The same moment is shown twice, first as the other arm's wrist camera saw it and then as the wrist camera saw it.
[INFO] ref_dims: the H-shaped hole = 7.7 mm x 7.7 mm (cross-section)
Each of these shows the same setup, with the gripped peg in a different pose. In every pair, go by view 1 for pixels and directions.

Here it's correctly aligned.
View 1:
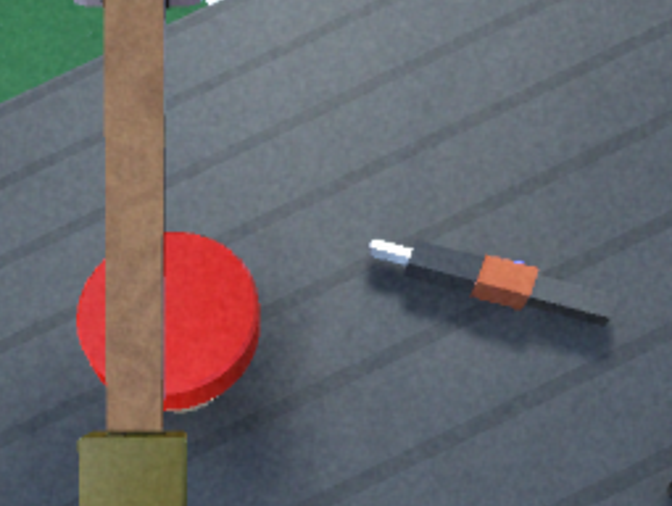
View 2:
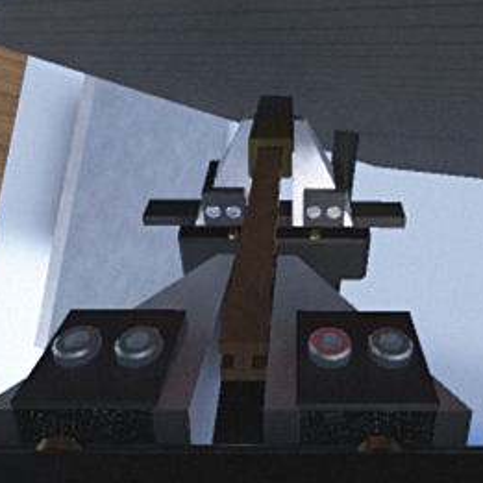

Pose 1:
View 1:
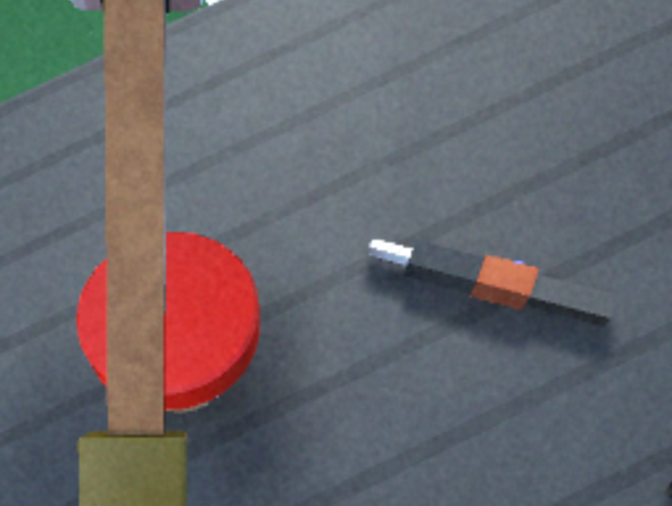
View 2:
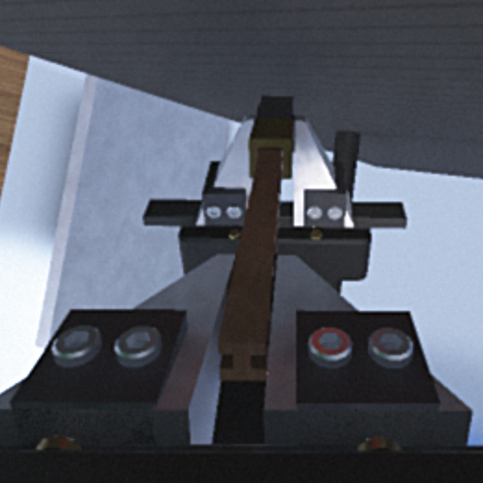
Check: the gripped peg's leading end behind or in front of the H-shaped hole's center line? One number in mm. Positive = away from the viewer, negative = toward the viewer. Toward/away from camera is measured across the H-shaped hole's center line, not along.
-0.1
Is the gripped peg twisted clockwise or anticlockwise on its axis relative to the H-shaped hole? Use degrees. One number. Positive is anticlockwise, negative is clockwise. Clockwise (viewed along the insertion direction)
0
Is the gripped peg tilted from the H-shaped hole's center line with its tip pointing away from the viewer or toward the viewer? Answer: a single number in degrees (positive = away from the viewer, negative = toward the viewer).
0
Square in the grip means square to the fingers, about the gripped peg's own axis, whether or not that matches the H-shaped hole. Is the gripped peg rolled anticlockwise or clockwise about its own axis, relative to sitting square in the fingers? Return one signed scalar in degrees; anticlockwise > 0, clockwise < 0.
0
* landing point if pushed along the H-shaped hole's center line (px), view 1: (137, 433)

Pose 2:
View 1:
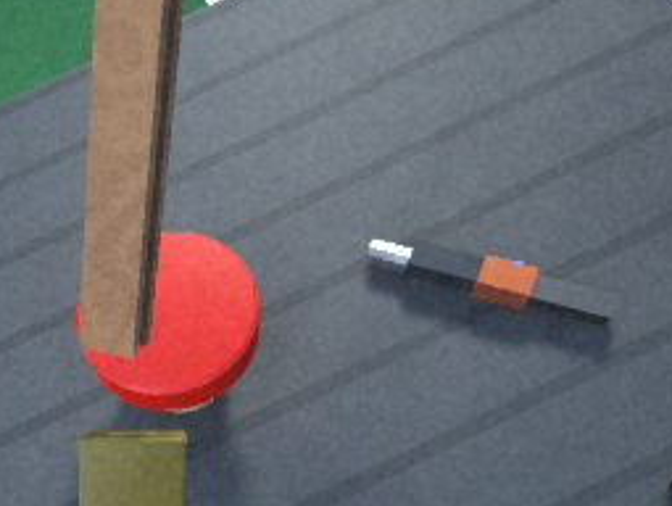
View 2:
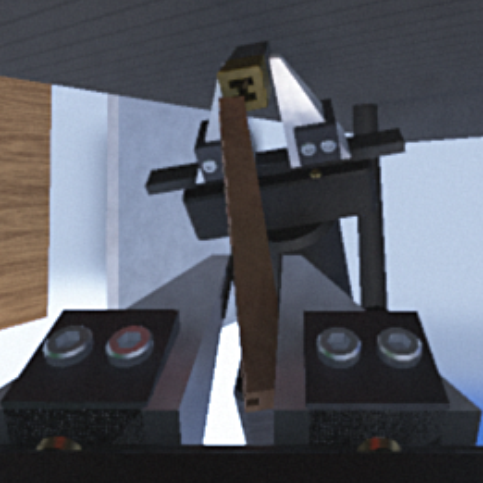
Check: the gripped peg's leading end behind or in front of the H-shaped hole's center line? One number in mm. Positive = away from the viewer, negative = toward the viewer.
-1.3
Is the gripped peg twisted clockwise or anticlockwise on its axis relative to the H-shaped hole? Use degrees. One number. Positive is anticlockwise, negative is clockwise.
-14
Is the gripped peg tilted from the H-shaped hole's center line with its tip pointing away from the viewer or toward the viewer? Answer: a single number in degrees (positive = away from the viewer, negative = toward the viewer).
22
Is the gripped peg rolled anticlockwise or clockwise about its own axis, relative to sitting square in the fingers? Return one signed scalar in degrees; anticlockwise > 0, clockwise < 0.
-5
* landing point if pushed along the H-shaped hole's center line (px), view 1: (116, 434)
